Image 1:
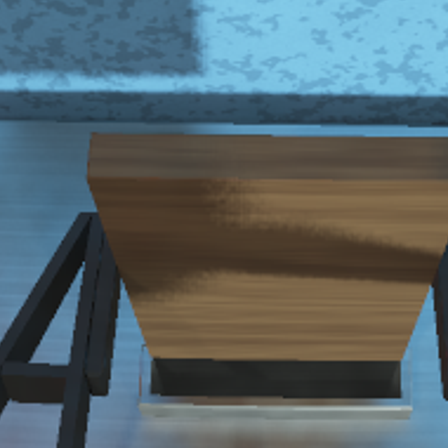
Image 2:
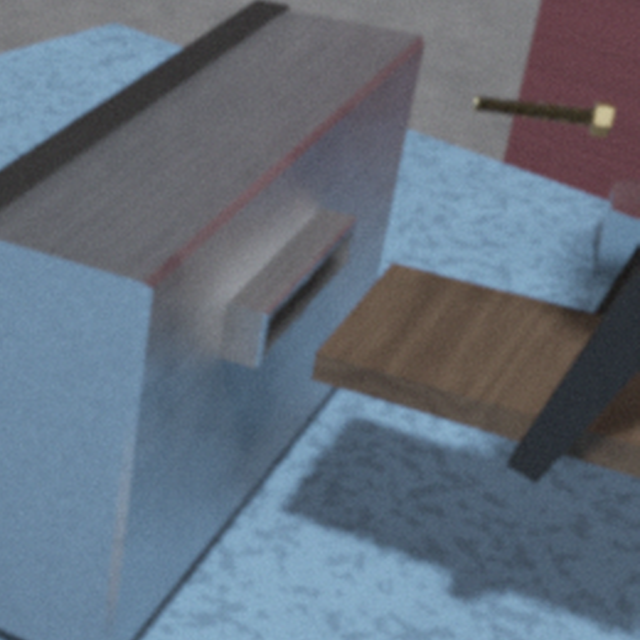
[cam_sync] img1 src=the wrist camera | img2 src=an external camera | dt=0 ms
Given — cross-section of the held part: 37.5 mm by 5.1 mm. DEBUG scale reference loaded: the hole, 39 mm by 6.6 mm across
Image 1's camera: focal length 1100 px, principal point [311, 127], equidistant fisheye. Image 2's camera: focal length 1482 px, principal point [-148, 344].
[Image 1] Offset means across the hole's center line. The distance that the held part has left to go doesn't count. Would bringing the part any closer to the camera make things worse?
No
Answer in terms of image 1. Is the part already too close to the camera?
No
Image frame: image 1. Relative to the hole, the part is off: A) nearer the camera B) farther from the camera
B
